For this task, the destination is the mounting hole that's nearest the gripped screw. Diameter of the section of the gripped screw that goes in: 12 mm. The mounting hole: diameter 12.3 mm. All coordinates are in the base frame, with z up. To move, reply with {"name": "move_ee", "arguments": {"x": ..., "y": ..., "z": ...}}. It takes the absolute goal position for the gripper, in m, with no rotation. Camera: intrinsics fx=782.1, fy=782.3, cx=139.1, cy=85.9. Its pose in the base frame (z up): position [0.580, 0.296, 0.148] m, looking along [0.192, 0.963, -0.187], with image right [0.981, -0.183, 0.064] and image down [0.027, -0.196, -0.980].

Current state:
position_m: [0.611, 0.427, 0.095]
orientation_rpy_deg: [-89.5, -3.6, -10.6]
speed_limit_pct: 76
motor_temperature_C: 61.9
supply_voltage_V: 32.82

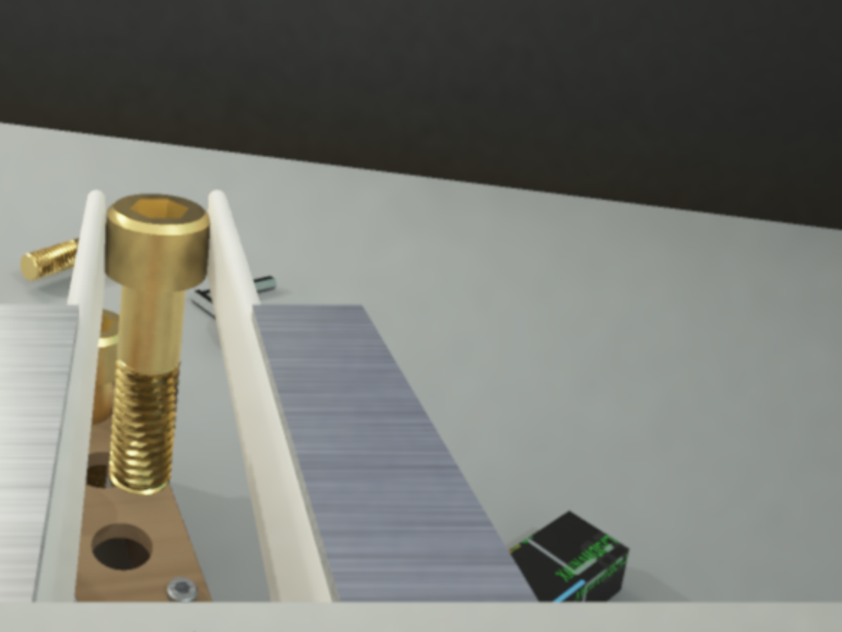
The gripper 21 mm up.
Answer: {"name": "move_ee", "arguments": {"x": 0.611, "y": 0.427, "z": 0.116}}
